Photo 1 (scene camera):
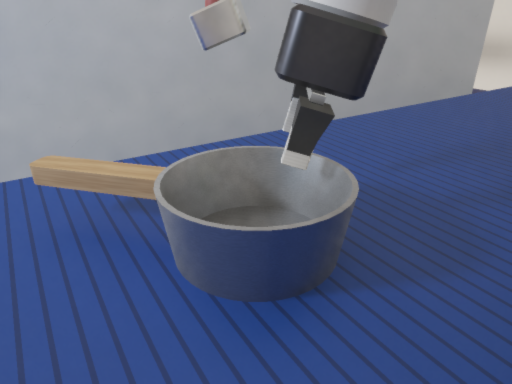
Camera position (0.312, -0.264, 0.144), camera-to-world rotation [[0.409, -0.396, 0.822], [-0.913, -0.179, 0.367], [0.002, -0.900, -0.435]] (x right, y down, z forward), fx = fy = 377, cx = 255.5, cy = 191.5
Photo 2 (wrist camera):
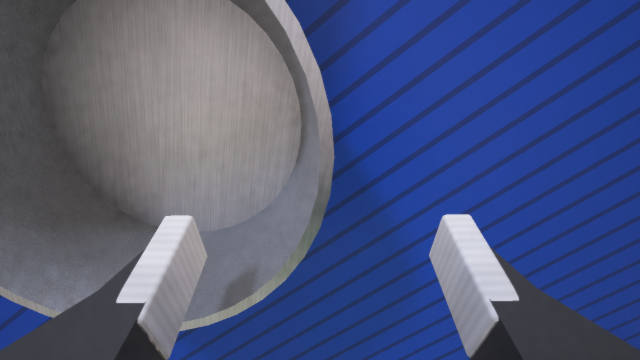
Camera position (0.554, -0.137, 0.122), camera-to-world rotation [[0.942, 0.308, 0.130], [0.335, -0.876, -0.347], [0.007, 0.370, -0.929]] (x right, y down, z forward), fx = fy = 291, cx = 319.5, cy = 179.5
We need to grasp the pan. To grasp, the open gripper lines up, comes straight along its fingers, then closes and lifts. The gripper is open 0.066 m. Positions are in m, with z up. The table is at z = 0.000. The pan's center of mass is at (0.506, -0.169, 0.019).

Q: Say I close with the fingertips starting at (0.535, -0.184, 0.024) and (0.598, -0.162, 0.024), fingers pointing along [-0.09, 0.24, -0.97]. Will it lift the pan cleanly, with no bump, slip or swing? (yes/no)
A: no
